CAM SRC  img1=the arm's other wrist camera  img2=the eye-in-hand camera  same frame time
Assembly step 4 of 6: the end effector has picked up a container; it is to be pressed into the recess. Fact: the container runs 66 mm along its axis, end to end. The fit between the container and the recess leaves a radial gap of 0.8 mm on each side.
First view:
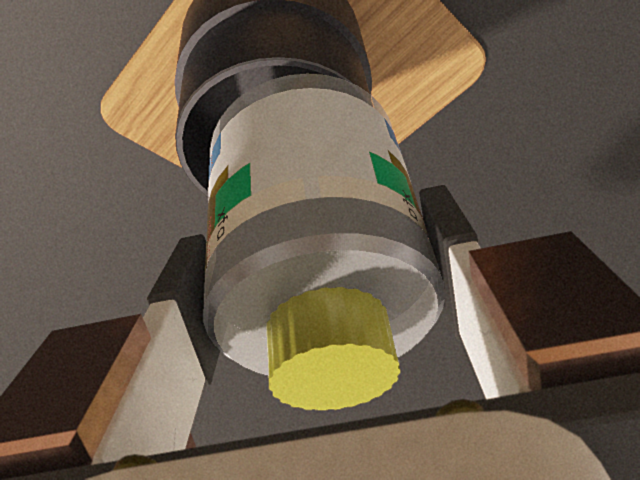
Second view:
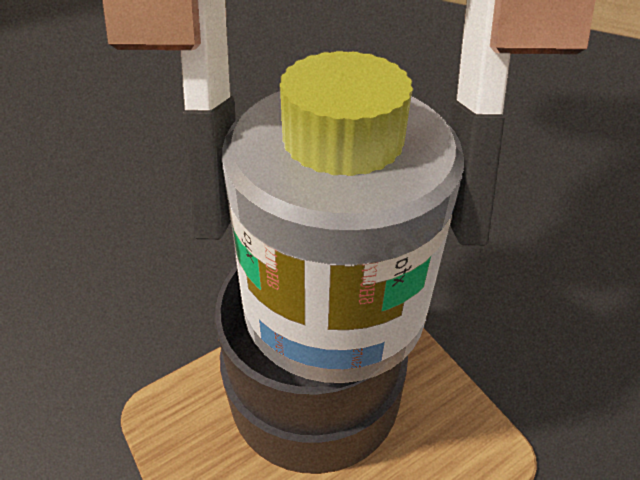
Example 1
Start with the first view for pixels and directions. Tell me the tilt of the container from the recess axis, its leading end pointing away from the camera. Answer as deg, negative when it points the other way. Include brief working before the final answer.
Leading end at x=303, y=151
50 mm back along its center line: x=324, y=306
If it were straight, that would be at x=320, y=311
The difference has a component of 4.7 px closer to the camera
At about 2.73 px/mm, that's 4.7 / 2.73 = 1.7 mm
Its back end leans asin(1.7 / 50) = 2° that way, so its leading end points farther from the camera
Answer: 2
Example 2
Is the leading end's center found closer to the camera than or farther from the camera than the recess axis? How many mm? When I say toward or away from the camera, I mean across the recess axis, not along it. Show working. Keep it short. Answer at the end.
The first view: leading end at x=303, y=151, recess at x=278, y=149
The second view: leading end at x=334, y=306, recess at x=311, y=303
Let g be the gap along the axis, d the offset away from the first view's camera, and s the offset to the right in the first view
s ≈ 6.4 mm
In the first view it looks 0.9 mm out along the axis: 0.64 g + 0.77 d - 0.03 s = 0.9
In the second view it looks -1.1 mm out along the axis: 0.59 g - 0.78 d - 0.2 s = -1.1
Solving: g = 1.0 mm, d = 0.6 mm
Answer: farther, 0.6 mm
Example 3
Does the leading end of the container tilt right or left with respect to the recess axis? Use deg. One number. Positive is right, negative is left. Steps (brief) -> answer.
Leading end at x=303, y=151
50 mm back along its center line: x=324, y=306
If it were straight, that would be at x=320, y=311
The difference has a component of 4.1 px right
At about 4.93 px/mm, that's 4.1 / 4.93 = 0.8 mm
Its back end leans asin(0.8 / 50) = 1° that way, so its leading end points left
Answer: -1
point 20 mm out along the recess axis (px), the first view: x=282, y=203
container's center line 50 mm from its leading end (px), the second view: x=342, y=155
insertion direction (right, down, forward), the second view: [0.01, 0.68, 0.74]
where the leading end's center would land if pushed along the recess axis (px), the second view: x=334, y=309
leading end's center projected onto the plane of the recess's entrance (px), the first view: x=303, y=149
